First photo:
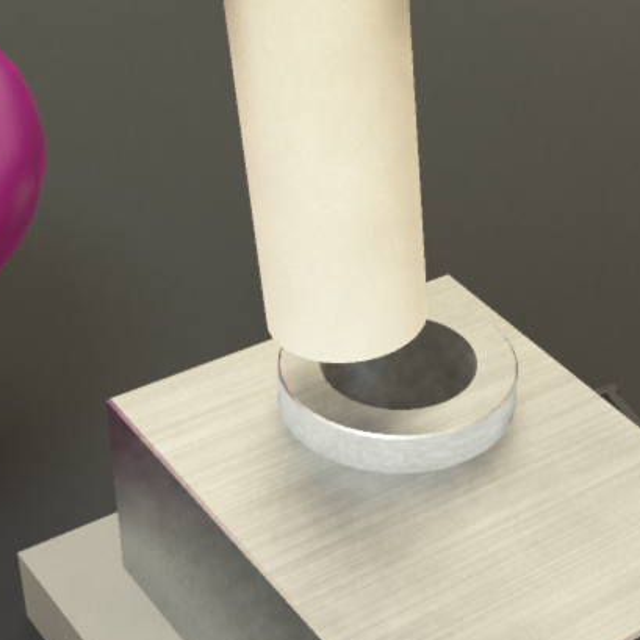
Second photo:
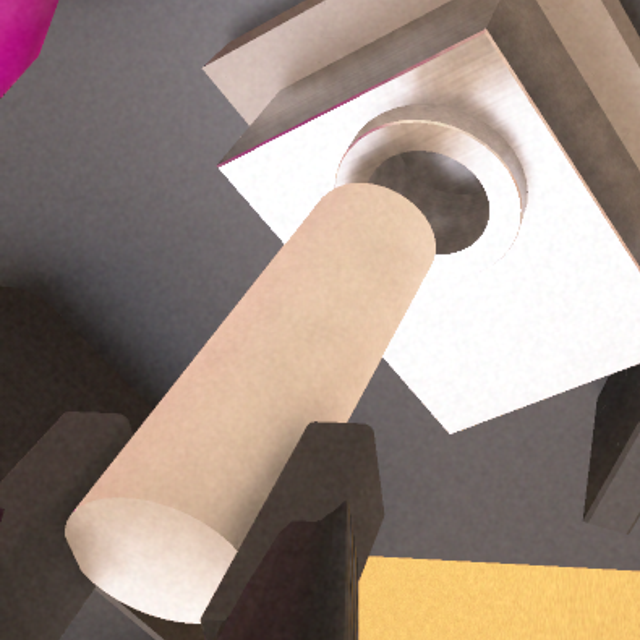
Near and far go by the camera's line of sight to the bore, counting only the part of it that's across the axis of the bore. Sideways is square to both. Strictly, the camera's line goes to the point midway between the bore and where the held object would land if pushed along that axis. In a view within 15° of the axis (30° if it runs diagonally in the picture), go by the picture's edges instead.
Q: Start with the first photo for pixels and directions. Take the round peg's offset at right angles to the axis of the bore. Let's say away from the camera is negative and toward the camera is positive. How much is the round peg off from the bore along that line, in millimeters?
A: +2.1 mm
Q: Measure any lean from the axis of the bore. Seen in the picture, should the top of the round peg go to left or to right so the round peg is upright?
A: right
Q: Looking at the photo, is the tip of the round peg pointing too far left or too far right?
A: It's pointing too far right.
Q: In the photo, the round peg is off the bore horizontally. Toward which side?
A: The left side
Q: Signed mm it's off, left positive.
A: 8.1 mm
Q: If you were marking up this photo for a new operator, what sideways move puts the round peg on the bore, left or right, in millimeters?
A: Right, 8.1 mm
